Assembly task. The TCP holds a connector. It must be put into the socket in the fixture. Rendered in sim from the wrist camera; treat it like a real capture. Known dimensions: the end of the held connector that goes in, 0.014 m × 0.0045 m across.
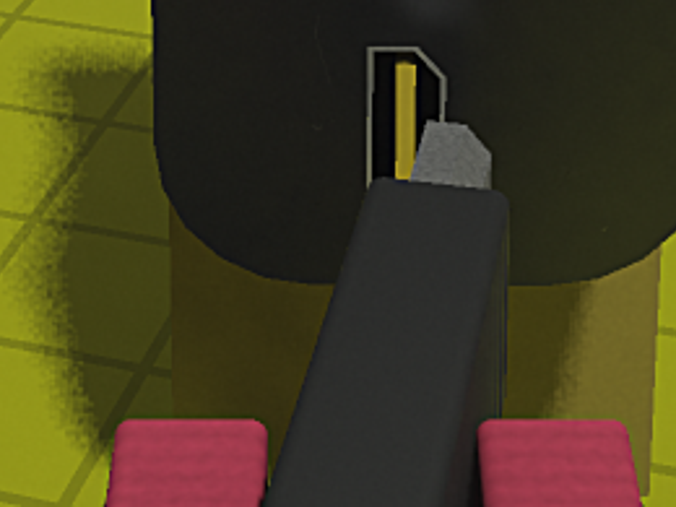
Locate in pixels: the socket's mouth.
(405, 139)
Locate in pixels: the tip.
(458, 210)
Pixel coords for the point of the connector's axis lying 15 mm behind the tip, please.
(423, 343)
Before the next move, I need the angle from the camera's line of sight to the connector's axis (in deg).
34.4°
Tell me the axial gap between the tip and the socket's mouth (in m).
0.0075 m
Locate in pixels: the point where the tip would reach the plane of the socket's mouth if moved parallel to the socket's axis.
(452, 152)
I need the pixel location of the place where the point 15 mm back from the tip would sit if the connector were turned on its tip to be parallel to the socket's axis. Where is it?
(471, 343)
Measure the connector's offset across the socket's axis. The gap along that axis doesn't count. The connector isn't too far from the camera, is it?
Yes, it is.
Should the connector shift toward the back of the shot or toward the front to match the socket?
Toward the front
